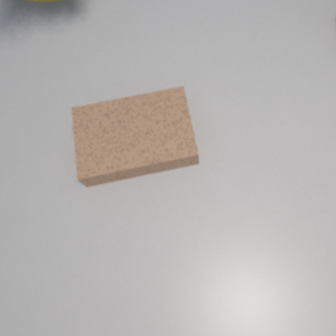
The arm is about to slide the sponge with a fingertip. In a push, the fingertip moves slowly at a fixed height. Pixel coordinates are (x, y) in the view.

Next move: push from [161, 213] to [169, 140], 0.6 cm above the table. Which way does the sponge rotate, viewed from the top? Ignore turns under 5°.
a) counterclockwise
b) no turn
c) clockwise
a
